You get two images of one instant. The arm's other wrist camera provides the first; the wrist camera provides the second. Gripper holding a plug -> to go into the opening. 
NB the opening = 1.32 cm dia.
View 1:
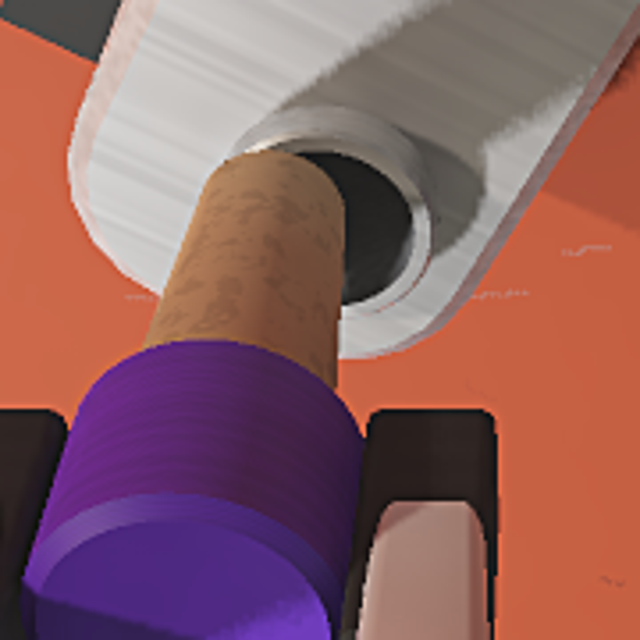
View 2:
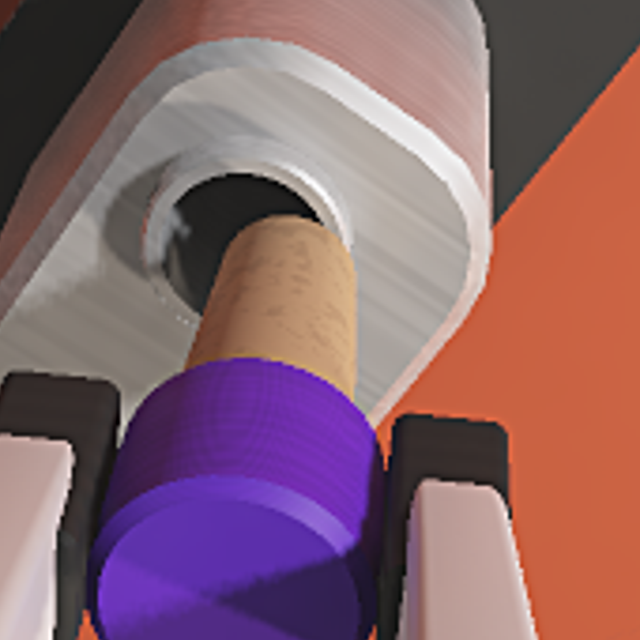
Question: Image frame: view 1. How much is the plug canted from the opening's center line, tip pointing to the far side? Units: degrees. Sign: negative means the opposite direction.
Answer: +1
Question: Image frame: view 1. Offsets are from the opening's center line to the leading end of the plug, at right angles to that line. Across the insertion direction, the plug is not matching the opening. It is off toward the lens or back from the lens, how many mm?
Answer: Toward the lens, 1 mm.
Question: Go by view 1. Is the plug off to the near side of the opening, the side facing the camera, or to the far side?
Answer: near
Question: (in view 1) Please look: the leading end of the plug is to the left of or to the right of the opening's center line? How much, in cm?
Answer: Left, 0.4 cm
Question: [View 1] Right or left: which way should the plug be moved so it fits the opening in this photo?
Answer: right
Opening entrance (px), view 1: (324, 230)
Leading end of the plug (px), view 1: (272, 214)
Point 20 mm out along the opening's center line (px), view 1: (295, 395)
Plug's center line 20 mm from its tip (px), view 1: (238, 373)
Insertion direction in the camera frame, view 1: [0.00, -0.62, 0.78]
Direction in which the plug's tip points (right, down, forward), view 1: [-0.01, -0.60, 0.80]
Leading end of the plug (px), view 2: (288, 277)
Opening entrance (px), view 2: (244, 252)
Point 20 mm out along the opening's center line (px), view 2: (219, 373)
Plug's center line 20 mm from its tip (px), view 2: (265, 405)
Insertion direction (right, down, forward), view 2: [-0.01, -0.54, 0.84]
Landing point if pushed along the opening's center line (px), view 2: (288, 275)
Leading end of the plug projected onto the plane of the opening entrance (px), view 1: (272, 212)
